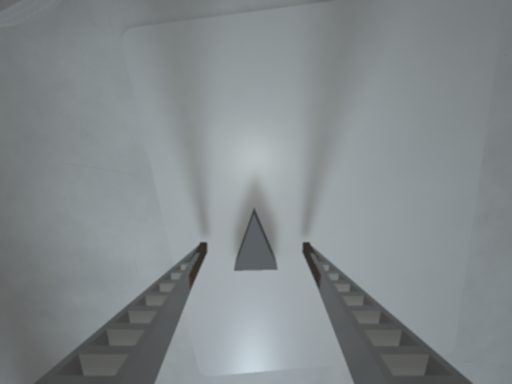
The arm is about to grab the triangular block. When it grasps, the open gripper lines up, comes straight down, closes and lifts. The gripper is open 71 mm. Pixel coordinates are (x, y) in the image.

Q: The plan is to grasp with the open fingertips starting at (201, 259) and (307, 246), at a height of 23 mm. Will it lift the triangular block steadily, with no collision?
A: No.
